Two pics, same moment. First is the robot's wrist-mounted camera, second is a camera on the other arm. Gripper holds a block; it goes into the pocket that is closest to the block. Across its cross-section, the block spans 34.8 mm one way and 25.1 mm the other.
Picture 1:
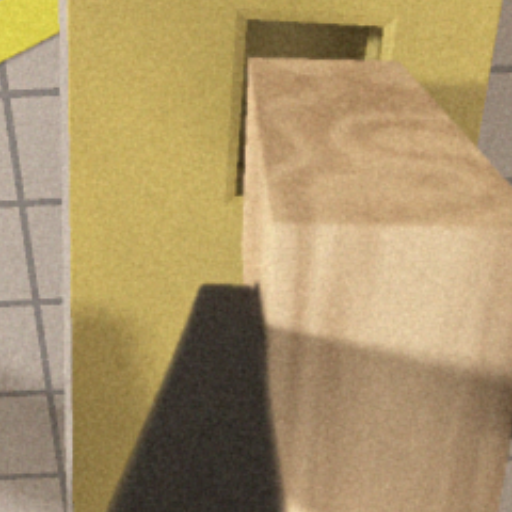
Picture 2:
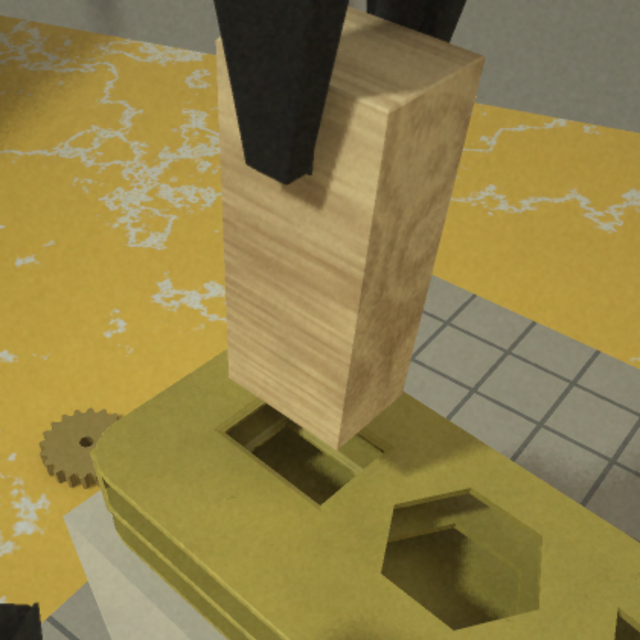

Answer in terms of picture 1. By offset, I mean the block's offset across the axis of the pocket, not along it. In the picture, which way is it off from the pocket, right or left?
left
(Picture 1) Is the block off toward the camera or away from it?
away
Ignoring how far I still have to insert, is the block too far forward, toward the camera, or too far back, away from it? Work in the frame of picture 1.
It's too far back.
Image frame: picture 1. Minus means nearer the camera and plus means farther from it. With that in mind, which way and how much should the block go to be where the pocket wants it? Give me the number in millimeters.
-1.7 mm
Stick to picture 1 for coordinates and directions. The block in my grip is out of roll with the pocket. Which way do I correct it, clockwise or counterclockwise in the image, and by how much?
Clockwise, by 1.8°.
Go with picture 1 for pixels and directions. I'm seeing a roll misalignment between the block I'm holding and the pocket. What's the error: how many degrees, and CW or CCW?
1.8° CCW
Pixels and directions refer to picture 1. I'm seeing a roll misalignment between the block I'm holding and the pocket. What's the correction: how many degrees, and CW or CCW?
1.8° CW
